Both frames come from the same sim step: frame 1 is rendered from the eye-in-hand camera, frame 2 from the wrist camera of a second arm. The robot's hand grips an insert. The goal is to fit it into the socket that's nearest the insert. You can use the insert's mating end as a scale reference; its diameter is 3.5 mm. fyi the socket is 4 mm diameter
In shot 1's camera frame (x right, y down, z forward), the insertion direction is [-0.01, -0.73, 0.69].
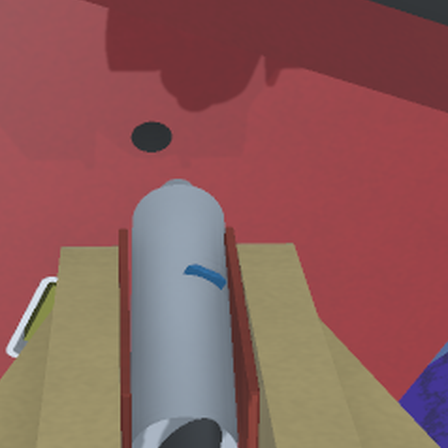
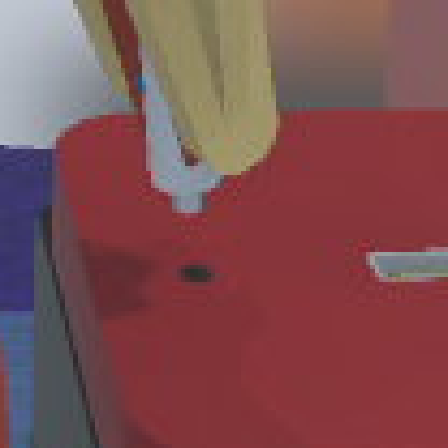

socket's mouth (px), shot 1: (151, 137)
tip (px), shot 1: (177, 193)
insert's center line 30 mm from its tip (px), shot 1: (182, 412)
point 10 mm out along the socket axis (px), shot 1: (154, 209)
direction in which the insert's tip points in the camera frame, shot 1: [0.02, -0.61, 0.79]
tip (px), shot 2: (188, 206)
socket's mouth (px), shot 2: (195, 273)
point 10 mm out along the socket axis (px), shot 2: (201, 201)
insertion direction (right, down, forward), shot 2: [-0.11, 0.82, 0.57]
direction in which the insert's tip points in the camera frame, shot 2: [0.01, 0.75, 0.66]
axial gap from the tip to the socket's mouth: 8.2 mm
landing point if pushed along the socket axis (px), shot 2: (183, 265)
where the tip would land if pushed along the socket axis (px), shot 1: (174, 134)

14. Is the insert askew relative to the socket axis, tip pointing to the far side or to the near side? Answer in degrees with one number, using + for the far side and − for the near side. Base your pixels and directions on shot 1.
+9

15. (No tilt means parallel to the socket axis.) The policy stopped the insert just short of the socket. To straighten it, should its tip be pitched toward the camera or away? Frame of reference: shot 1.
Its tip should be pitched toward the camera.

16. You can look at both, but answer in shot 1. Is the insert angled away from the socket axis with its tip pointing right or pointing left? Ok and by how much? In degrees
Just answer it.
right, 1 degree

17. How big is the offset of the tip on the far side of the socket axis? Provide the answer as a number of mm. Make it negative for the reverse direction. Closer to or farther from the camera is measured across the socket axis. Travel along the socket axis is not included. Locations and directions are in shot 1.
-0.2
